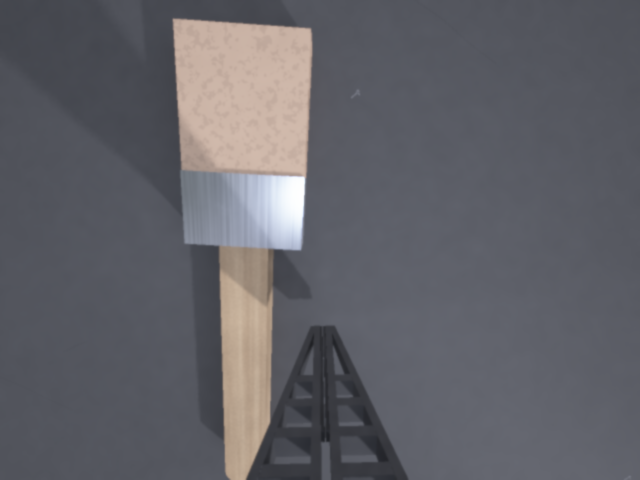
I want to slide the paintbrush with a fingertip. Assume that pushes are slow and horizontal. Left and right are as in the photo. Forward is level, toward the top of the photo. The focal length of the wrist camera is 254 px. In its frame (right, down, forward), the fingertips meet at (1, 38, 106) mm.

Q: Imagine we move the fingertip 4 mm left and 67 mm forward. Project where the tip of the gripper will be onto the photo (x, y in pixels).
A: (310, 164)

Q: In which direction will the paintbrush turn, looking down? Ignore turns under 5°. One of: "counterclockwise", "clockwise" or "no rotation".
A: no rotation

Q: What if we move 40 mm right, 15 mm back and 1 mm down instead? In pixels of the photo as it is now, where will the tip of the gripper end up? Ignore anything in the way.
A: (415, 360)
